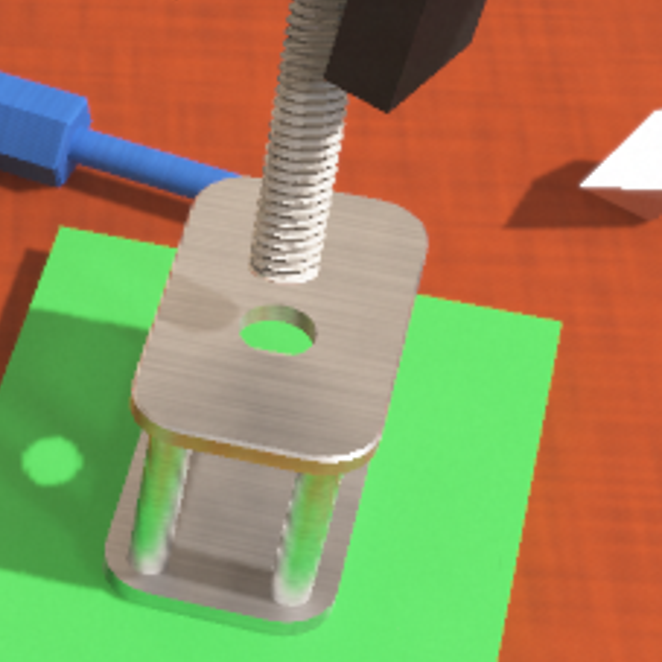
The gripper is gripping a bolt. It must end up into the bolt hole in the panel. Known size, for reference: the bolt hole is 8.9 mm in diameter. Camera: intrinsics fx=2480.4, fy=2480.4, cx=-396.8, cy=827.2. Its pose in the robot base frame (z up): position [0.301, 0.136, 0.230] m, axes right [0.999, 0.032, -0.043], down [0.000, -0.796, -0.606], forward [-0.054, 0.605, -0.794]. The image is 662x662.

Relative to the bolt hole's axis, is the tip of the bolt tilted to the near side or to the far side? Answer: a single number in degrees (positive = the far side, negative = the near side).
-16
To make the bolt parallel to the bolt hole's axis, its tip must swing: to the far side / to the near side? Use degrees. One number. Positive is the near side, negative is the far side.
-16
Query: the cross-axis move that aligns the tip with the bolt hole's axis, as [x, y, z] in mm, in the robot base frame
[1.0, -0.2, 0.0]
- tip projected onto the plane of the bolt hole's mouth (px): (269, 329)
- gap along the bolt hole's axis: 8.6 mm
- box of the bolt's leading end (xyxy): [247, 256, 317, 285]
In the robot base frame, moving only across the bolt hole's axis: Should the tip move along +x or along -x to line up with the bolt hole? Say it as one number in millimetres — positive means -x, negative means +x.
-1.0
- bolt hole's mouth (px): (277, 330)
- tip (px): (282, 270)
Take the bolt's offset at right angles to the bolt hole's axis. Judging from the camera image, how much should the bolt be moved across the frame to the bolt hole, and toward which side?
1.0 mm toward the right
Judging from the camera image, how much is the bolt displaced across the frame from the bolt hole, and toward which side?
1.0 mm toward the left
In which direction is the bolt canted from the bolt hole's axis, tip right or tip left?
right
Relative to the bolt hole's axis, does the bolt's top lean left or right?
left
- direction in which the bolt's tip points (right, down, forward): [0.01, 0.80, 0.60]
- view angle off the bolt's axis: 67 degrees
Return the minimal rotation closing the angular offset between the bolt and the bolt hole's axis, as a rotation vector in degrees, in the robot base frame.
[16, -2, 0]
